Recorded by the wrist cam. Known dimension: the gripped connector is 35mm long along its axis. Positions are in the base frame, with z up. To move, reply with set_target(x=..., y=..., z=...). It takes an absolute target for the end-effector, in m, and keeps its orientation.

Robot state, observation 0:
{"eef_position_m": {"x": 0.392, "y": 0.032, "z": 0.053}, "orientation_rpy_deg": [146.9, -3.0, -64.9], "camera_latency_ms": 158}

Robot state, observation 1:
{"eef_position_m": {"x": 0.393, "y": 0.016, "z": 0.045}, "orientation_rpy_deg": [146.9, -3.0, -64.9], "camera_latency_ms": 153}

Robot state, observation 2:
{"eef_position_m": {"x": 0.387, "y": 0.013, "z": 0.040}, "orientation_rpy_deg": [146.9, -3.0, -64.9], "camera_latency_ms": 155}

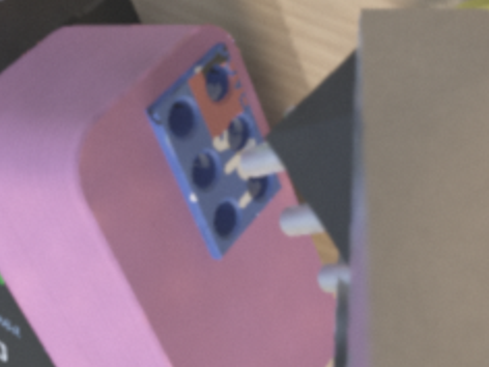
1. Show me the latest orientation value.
[146.9, -3.0, -64.9]

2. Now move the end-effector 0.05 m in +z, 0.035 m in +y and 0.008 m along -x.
set_target(x=0.379, y=0.048, z=0.090)
